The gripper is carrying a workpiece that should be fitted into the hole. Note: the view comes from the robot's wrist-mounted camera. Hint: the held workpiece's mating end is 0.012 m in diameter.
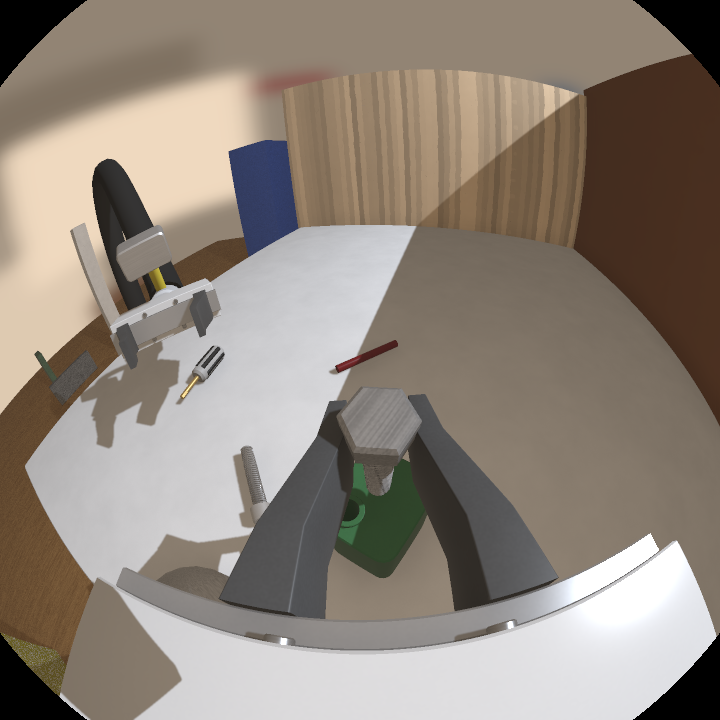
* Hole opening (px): (346, 510)
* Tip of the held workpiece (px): (378, 484)
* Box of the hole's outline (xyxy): [334, 498, 359, 521]
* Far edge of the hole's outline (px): (345, 499)
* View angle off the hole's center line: 21°
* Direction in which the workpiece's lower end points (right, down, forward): [0.06, 0.61, 0.79]
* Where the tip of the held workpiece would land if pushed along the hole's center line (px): (378, 492)

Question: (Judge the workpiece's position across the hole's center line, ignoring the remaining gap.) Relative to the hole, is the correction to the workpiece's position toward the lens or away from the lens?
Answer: Toward the lens

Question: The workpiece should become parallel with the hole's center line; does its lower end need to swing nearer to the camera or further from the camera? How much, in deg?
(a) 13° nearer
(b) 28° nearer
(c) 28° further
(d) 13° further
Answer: a

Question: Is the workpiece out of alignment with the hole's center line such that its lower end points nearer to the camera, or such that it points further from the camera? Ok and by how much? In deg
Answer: 13° further
